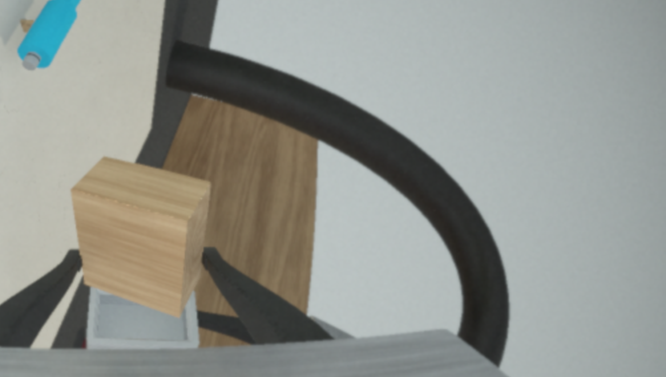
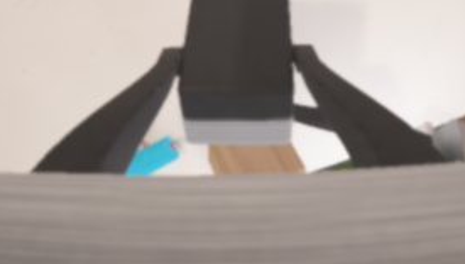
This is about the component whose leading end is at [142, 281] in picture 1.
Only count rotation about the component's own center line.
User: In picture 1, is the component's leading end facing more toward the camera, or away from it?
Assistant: away

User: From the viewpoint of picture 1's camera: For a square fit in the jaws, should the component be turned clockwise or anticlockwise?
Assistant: anticlockwise
